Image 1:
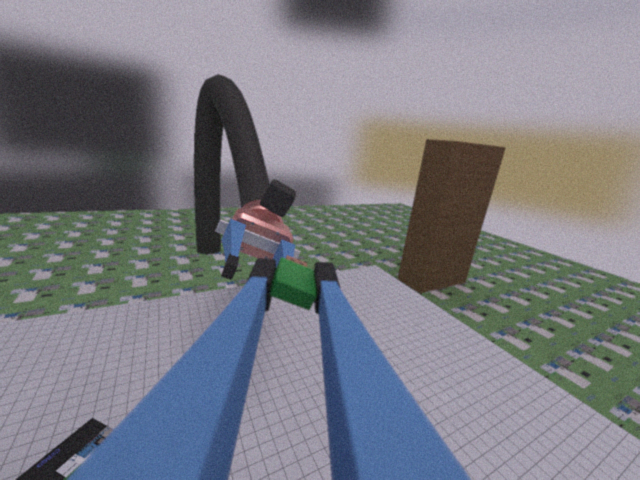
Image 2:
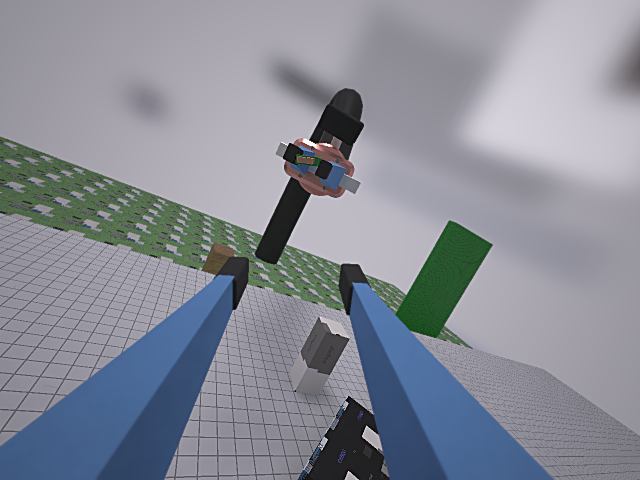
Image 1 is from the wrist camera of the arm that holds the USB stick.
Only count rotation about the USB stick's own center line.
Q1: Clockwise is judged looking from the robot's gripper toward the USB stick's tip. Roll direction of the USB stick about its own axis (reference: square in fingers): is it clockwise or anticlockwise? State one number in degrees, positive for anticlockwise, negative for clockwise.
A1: -19
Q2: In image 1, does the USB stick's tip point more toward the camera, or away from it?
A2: away
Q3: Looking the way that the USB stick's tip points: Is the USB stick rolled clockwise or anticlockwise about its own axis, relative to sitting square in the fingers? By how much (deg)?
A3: 19° clockwise
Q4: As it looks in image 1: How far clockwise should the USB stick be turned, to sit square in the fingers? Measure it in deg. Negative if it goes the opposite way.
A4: -19
